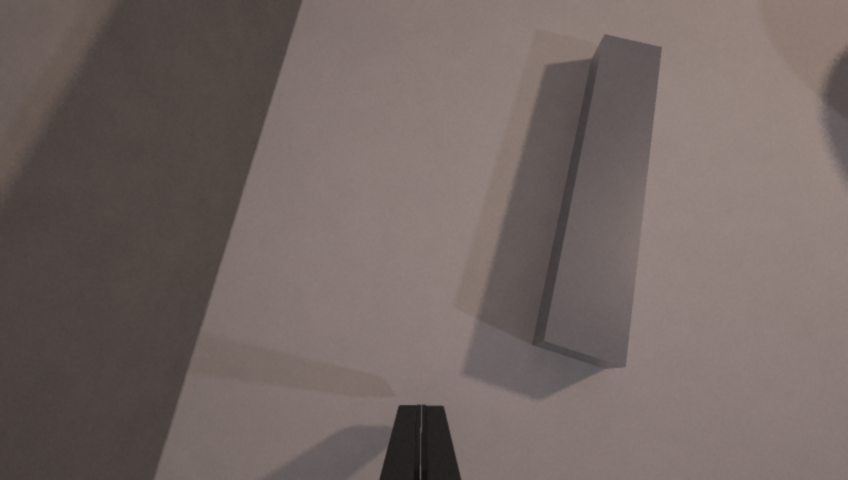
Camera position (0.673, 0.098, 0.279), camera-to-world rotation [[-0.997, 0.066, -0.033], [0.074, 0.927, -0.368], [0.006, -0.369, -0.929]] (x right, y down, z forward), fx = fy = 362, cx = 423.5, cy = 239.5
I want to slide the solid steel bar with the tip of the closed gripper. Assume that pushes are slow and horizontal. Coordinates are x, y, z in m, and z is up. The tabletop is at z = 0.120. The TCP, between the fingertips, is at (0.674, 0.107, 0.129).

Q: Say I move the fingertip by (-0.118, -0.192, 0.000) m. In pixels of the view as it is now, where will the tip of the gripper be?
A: (600, 30)

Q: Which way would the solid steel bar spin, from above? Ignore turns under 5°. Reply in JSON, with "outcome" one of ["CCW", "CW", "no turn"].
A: {"outcome": "no turn"}
